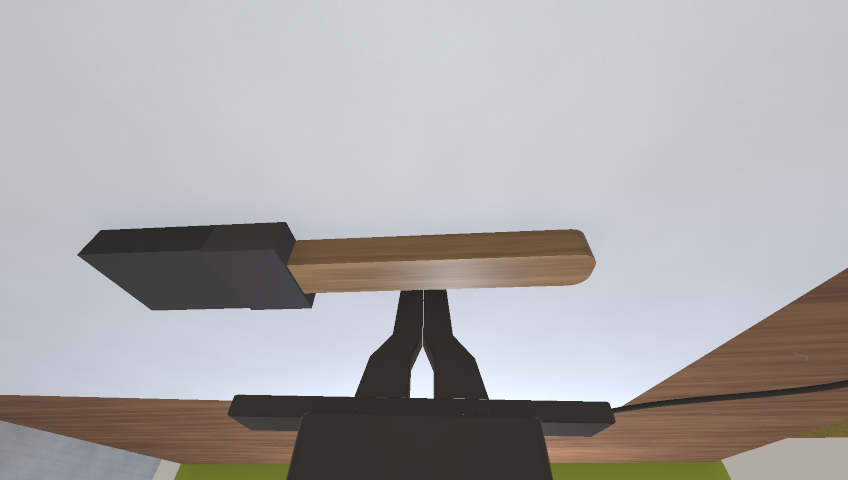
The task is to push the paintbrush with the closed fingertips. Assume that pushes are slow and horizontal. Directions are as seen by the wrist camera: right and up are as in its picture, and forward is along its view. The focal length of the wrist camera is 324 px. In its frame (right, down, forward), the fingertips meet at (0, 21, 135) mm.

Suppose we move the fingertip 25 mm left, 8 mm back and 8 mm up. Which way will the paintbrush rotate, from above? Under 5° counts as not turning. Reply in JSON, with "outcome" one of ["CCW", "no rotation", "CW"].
{"outcome": "CCW"}
